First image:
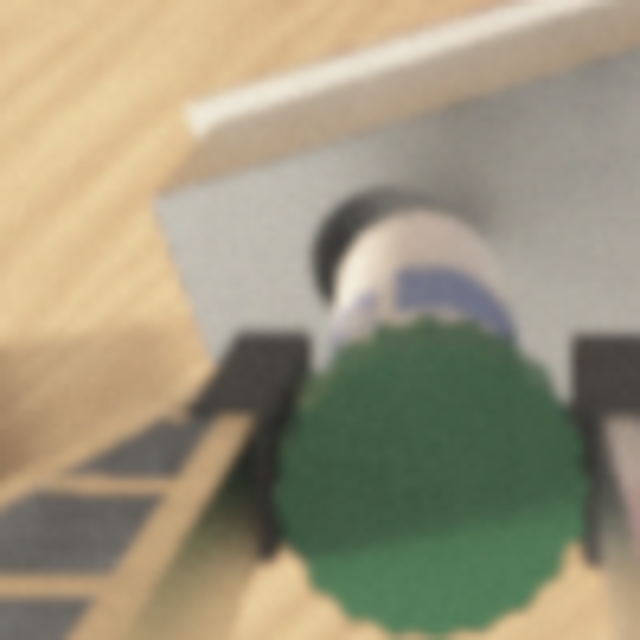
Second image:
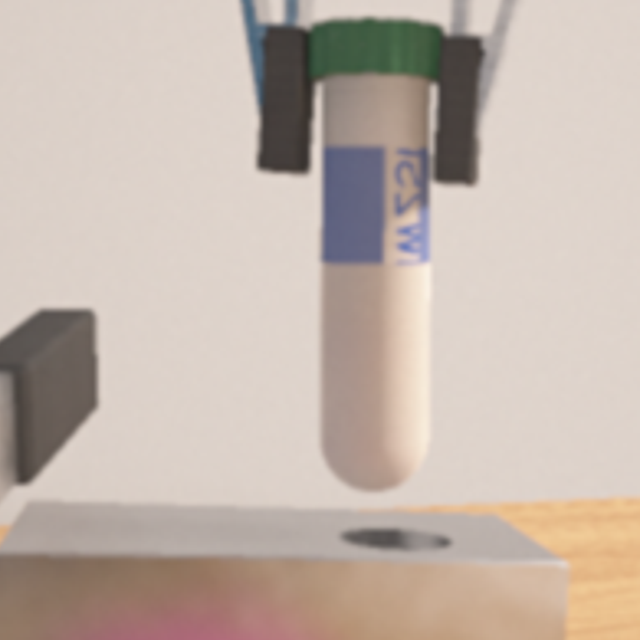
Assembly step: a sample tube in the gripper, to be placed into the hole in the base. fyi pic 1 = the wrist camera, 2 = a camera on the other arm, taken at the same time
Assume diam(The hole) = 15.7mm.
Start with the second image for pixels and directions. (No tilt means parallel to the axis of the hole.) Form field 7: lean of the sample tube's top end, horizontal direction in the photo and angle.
Left, 3°
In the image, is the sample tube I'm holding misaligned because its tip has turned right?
Yes
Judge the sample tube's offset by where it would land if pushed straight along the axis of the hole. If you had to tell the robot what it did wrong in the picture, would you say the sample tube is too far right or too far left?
I'd say it's too far left.
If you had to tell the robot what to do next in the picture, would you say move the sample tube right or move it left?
I'd say move it right.
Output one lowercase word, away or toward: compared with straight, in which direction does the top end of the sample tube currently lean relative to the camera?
toward
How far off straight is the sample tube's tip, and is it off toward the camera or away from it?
4°, away from the camera
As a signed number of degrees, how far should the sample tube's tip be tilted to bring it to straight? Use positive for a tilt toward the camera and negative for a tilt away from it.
+4°
